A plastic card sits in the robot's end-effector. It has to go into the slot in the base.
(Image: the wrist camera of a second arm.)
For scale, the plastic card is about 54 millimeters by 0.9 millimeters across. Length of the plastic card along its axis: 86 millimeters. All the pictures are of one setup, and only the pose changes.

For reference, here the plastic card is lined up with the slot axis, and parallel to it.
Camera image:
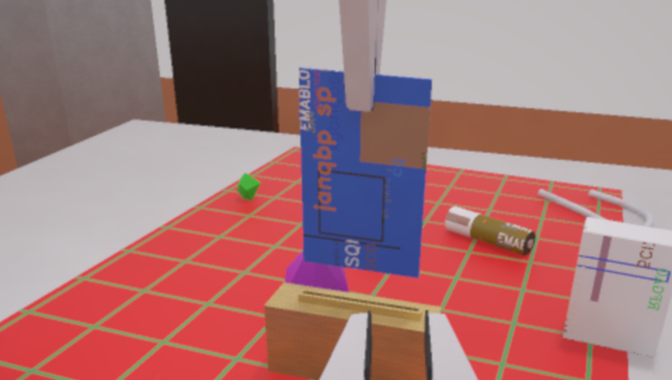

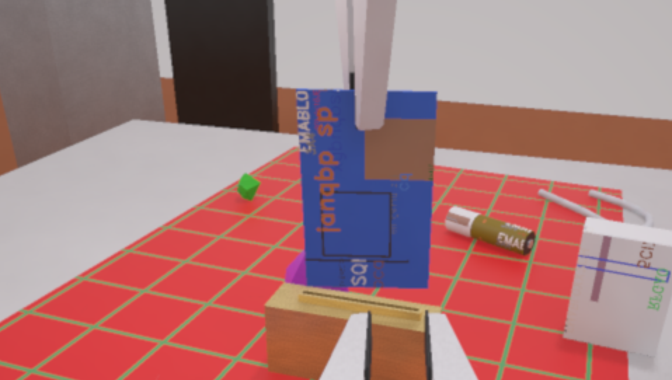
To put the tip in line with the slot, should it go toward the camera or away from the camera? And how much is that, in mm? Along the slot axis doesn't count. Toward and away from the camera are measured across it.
away, 8.1 mm
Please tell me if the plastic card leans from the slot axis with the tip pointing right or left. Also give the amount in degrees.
right, 2 deg
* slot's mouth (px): (359, 300)
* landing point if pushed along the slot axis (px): (367, 309)
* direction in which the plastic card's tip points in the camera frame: [-0.02, 0.89, 0.46]

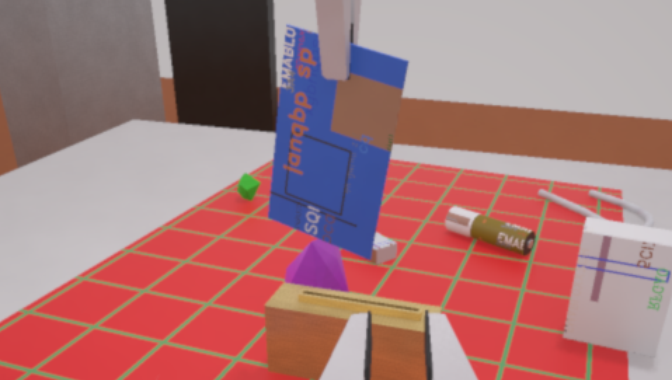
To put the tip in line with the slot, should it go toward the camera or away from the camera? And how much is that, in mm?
toward, 6.7 mm
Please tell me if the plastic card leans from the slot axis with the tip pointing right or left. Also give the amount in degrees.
left, 8 deg
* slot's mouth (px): (359, 300)
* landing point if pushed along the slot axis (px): (318, 293)
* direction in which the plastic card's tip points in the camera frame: [-0.19, 0.85, 0.50]

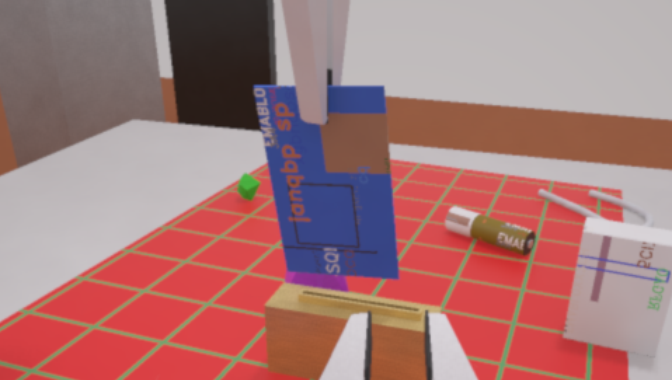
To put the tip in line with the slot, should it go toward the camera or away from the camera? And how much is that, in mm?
toward, 2.3 mm
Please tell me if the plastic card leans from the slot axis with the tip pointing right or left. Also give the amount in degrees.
right, 7 deg
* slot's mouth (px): (359, 300)
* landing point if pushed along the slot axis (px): (342, 298)
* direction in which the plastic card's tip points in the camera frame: [0.07, 0.86, 0.51]

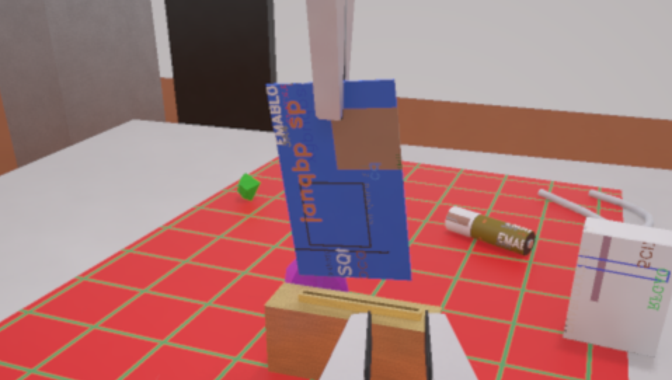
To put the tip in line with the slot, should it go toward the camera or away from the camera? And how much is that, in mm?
away, 2.4 mm
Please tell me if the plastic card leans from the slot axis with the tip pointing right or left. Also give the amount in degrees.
right, 7 deg
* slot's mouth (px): (359, 300)
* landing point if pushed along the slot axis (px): (353, 303)
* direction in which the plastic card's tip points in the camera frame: [0.09, 0.90, 0.44]

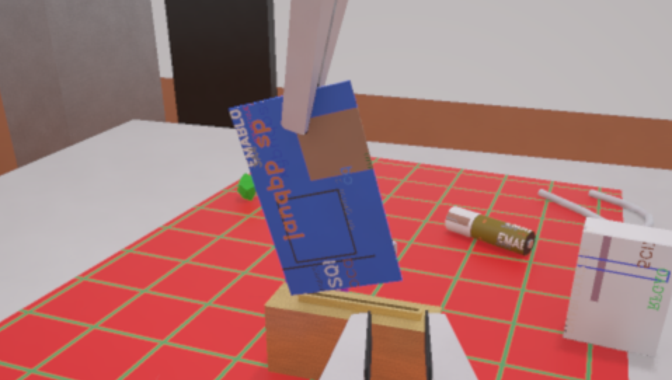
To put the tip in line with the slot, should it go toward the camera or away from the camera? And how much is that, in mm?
away, 6.8 mm
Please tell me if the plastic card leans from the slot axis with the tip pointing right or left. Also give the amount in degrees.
right, 16 deg
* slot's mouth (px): (359, 300)
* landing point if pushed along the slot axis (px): (345, 308)
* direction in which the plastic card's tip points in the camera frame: [0.24, 0.91, 0.35]

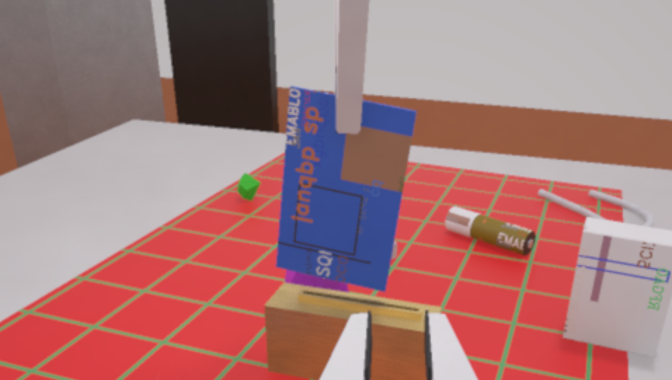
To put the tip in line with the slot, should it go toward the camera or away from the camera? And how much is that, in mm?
toward, 12.4 mm
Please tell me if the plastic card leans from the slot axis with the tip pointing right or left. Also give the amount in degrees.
left, 6 deg
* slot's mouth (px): (359, 300)
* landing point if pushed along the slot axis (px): (330, 287)
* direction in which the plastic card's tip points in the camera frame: [-0.16, 0.88, 0.46]

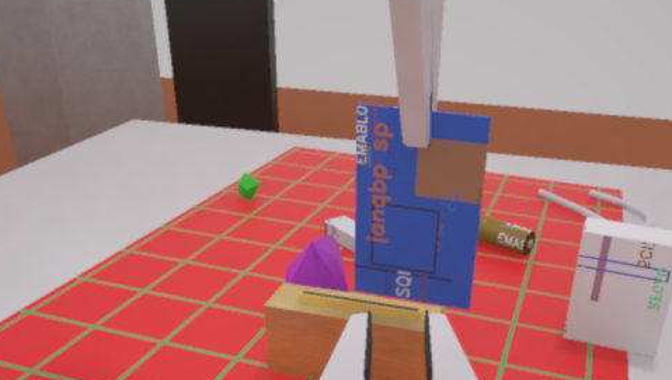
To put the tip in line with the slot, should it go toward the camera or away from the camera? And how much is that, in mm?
away, 4.6 mm
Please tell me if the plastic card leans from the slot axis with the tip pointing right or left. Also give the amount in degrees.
0 deg
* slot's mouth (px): (359, 300)
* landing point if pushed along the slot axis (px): (410, 307)
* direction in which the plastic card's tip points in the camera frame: [-0.04, 0.89, 0.46]
